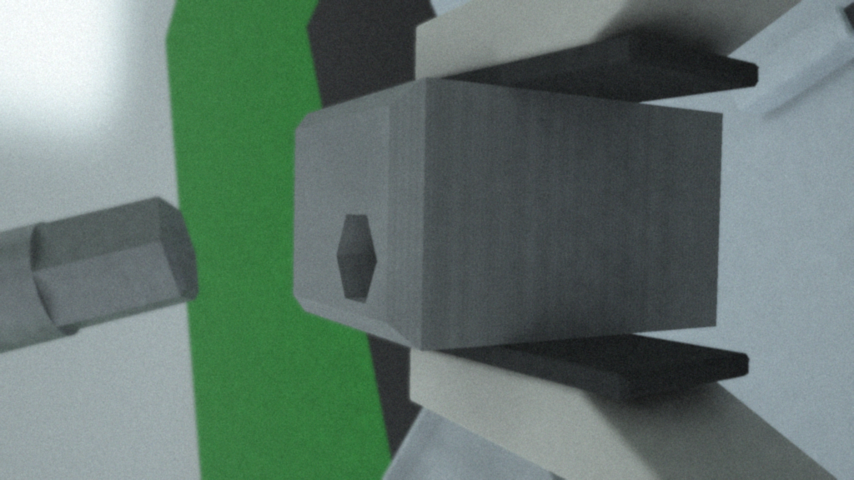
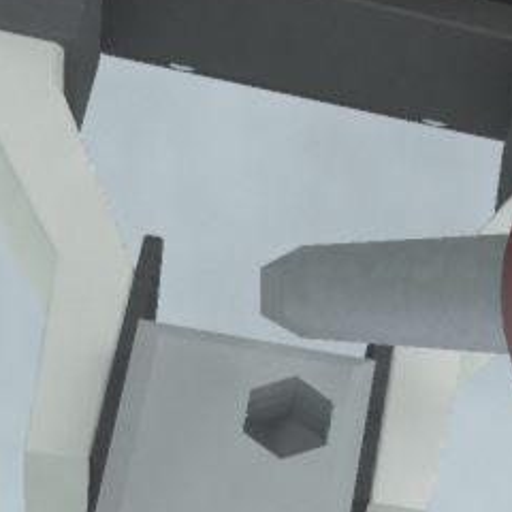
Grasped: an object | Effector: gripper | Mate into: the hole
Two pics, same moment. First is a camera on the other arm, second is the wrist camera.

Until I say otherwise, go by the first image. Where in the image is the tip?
(184, 247)
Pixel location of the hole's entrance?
(355, 257)
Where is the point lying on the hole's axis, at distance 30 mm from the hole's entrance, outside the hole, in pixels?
(12, 262)
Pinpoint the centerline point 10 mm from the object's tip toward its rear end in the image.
(58, 278)
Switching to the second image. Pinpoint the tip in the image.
(299, 291)
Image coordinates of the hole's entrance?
(288, 417)
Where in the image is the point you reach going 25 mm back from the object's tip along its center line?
(378, 292)
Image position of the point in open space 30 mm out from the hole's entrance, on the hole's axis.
(315, 298)
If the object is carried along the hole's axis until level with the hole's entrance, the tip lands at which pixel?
(285, 362)
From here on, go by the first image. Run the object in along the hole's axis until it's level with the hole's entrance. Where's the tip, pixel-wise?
(383, 246)
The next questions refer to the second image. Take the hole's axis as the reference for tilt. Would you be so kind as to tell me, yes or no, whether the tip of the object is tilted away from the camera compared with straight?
Yes
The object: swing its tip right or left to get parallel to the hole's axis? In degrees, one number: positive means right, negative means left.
15
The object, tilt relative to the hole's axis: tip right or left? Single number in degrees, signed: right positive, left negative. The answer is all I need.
-15
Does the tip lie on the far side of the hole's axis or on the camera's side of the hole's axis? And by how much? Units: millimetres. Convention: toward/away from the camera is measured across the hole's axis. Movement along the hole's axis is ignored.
6.3 mm to the far side
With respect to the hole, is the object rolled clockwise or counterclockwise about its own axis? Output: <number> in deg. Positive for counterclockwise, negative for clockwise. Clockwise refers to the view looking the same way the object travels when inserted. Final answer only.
14
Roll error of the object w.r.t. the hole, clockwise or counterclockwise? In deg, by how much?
14° counterclockwise
